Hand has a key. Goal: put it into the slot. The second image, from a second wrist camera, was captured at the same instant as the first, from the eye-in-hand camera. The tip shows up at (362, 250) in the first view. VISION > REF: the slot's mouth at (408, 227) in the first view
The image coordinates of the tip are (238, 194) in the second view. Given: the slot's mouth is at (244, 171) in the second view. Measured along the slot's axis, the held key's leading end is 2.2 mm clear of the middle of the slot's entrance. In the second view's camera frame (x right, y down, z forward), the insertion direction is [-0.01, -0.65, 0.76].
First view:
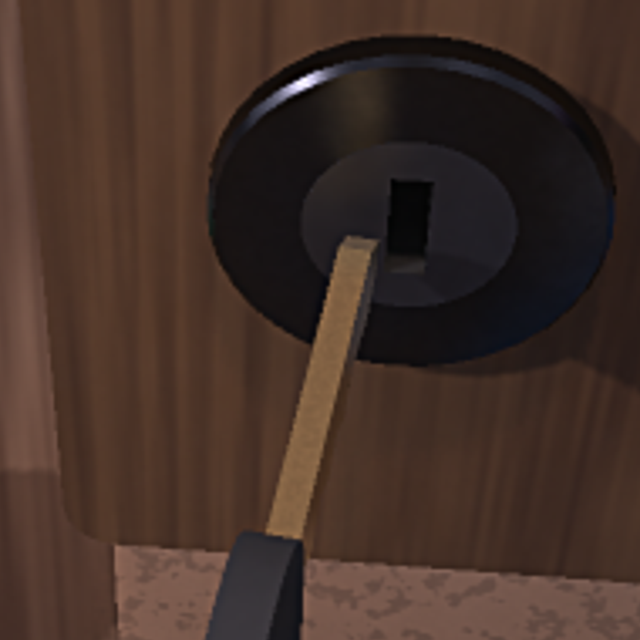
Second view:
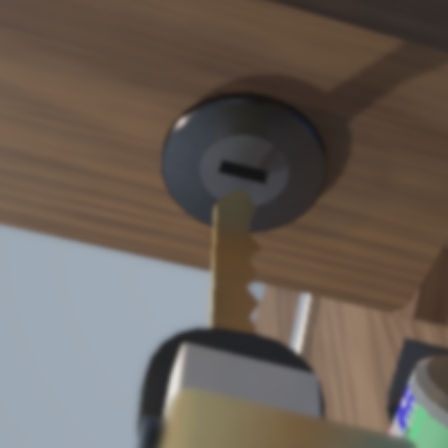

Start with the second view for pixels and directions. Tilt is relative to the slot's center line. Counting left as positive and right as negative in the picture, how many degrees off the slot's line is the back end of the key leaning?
-1.9°
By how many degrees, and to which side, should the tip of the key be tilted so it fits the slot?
1.9° to the right
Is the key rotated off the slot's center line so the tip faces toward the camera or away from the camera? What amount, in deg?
7.5° toward
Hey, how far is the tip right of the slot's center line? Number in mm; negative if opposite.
-1
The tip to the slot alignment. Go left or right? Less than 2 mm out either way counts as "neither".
neither
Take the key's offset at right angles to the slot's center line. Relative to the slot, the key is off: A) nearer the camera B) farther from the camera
B
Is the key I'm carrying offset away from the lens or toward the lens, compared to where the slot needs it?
It's offset away from the lens.
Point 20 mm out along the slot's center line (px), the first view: (389, 489)
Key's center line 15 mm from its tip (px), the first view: (312, 453)
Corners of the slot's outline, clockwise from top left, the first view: (391, 178), (434, 181), (424, 274), (383, 271)
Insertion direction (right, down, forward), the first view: [0.10, -0.84, 0.54]
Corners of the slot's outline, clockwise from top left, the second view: (221, 159), (270, 171), (265, 184), (217, 172)
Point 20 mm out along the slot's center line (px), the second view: (237, 267)
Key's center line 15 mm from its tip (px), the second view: (236, 277)
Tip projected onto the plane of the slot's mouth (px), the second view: (239, 185)
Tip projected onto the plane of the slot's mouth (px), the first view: (364, 224)
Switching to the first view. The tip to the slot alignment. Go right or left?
Right
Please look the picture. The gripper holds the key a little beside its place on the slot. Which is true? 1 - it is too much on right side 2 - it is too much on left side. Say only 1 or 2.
2
